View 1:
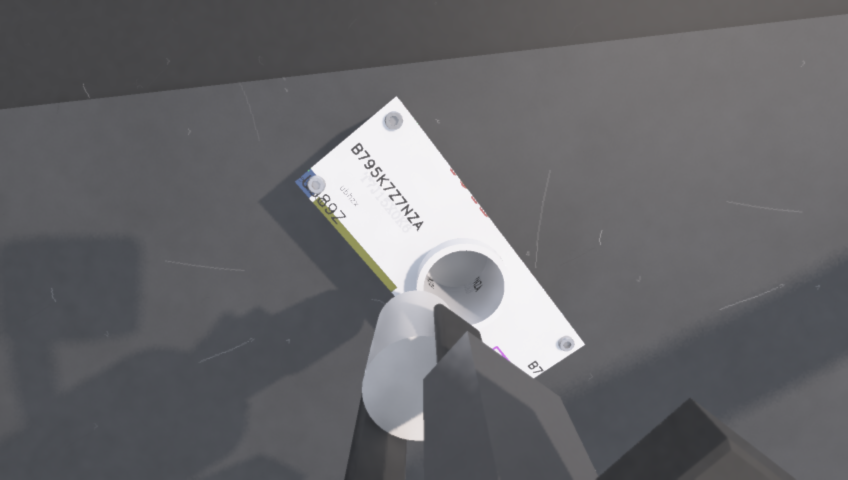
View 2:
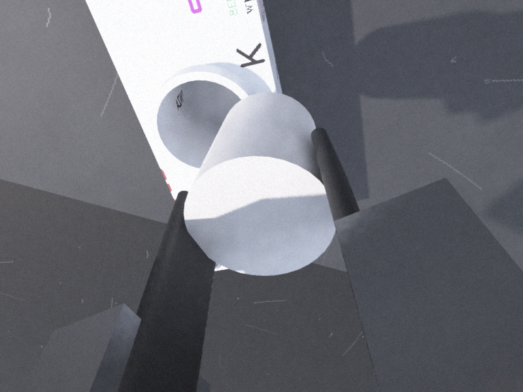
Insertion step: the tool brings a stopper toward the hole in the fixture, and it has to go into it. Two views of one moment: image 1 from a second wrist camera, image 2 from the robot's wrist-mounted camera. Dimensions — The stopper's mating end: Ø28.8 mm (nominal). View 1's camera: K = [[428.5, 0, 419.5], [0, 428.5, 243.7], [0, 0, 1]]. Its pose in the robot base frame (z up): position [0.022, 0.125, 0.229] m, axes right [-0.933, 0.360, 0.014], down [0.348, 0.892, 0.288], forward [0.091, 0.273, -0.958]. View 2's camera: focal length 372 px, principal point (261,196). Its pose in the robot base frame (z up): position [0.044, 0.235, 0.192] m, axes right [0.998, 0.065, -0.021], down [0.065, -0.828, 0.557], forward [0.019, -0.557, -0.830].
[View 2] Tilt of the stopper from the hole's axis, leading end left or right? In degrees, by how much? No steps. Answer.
right, 2.3°
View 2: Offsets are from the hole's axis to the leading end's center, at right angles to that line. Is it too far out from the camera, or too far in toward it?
Too far in toward the camera, 5.6 mm.
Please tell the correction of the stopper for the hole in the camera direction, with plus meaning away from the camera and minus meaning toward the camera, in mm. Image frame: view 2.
+5.6 mm
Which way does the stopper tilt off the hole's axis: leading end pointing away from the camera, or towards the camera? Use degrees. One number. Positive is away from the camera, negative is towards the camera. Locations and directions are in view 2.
-2.0
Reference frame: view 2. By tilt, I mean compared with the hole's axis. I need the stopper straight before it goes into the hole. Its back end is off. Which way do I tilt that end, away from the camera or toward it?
Toward the camera.
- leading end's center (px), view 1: (416,327)
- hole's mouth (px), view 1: (464,289)
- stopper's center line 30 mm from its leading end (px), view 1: (419,374)
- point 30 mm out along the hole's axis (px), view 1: (475,328)
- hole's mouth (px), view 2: (204,127)
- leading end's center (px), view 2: (268,138)
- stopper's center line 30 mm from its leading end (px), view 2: (262,200)
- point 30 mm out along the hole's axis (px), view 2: (186,178)
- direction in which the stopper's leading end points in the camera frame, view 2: [0.07, -0.58, 0.81]
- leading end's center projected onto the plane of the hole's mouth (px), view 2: (269,123)
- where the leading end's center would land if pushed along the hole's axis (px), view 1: (415,313)
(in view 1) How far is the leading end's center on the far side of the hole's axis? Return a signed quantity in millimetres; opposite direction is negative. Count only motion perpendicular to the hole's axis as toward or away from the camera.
+7.2
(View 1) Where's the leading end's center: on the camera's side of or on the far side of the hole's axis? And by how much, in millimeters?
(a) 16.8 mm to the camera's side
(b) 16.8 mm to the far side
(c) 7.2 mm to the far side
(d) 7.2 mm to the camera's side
c
